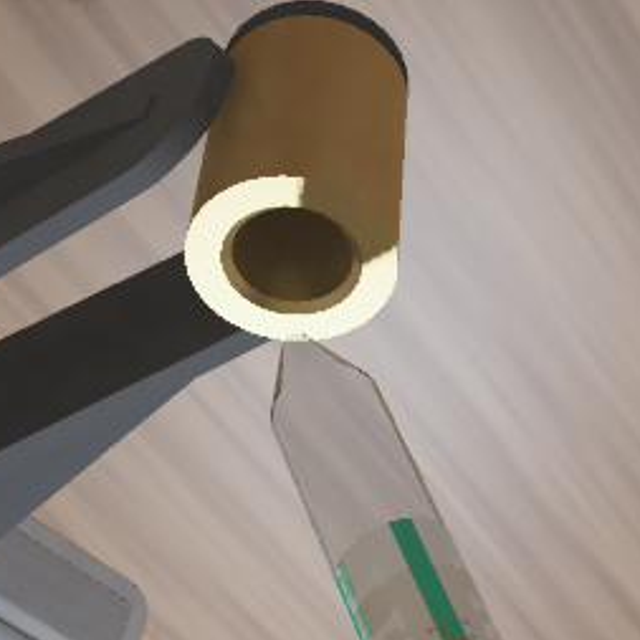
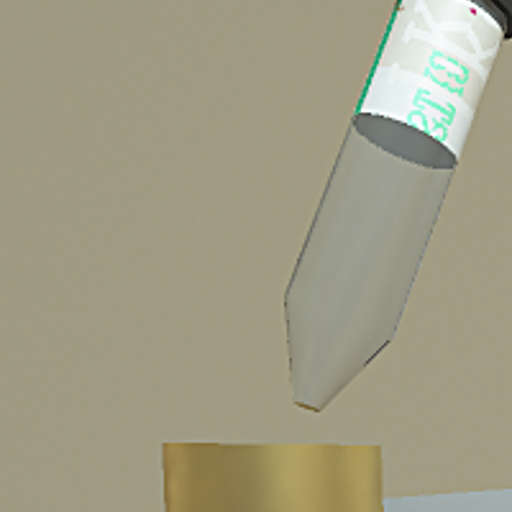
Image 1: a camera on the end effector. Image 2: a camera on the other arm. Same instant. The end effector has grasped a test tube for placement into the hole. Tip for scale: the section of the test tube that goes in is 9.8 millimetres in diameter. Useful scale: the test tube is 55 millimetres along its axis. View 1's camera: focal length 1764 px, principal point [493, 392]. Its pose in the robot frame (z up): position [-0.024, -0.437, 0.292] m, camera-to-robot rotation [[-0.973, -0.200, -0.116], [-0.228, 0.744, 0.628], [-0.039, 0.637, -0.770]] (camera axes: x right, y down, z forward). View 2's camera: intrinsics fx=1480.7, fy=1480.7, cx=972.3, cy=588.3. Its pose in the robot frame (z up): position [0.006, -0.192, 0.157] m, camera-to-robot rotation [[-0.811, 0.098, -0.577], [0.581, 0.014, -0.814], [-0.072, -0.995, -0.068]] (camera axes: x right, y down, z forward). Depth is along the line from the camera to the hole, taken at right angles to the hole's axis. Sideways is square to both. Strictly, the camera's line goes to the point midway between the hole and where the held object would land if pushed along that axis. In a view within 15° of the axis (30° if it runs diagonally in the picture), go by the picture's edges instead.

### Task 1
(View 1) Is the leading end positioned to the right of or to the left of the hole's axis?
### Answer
right

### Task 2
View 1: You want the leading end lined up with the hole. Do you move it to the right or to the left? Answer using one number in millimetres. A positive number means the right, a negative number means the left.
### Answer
-1.2

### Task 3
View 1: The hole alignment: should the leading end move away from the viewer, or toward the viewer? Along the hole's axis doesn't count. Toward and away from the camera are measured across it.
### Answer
toward

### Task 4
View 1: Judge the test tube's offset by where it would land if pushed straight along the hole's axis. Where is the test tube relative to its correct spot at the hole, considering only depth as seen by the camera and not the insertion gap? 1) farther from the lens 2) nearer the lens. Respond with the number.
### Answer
1

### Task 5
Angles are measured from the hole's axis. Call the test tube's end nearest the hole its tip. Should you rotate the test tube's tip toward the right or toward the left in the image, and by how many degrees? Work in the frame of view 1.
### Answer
Toward the right, 21°

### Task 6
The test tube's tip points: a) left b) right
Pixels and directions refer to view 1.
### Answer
a
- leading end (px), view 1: [295, 342]
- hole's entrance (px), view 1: [291, 261]
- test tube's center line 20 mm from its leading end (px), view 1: [366, 500]
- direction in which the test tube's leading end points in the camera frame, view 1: [-0.37, -0.66, 0.66]
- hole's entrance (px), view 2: [275, 444]
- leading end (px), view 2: [306, 406]
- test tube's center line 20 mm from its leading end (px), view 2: [380, 208]
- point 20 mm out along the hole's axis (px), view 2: [267, 228]
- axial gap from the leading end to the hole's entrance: 3.4 mm
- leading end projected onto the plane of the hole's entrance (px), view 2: [307, 444]
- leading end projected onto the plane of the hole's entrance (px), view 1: [298, 317]
